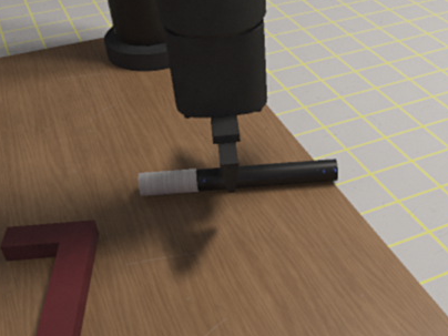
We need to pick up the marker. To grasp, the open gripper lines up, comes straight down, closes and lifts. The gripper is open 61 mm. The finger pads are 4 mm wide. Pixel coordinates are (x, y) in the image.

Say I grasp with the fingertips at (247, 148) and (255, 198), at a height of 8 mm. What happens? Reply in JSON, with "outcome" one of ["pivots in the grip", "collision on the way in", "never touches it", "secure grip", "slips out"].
{"outcome": "secure grip"}
